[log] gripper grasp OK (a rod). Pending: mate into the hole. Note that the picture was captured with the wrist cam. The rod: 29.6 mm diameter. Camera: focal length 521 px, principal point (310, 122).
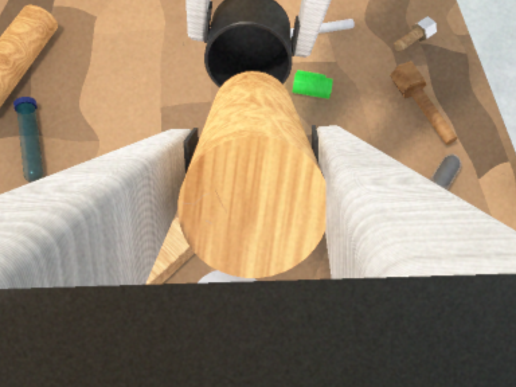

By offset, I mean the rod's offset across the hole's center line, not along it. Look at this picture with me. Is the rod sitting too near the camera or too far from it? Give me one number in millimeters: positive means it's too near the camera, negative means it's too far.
-4.7 mm

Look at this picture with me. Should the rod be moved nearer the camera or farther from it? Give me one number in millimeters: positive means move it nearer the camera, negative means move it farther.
+4.7 mm

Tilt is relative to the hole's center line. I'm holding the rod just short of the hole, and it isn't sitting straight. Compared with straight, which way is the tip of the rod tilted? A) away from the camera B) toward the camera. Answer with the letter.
A

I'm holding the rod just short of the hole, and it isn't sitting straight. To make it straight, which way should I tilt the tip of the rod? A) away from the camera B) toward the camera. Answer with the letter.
B

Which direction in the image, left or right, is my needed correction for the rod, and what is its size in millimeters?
Left, 3.1 mm

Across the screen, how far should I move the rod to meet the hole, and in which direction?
3.1 mm to the left
